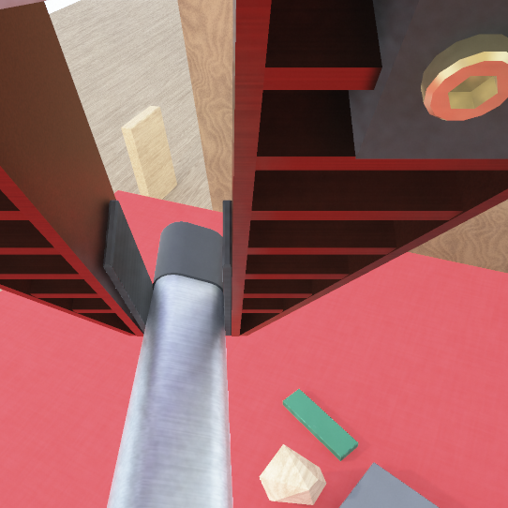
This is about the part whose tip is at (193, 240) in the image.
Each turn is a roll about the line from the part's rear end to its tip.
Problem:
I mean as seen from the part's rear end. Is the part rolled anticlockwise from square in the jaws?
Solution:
No
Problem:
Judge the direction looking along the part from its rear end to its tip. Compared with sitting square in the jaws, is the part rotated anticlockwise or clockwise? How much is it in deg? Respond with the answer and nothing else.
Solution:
Clockwise, 20°
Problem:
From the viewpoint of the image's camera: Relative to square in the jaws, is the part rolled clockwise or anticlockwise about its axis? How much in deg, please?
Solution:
Clockwise, 20°
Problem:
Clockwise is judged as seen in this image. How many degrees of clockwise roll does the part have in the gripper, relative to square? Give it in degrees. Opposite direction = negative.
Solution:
20
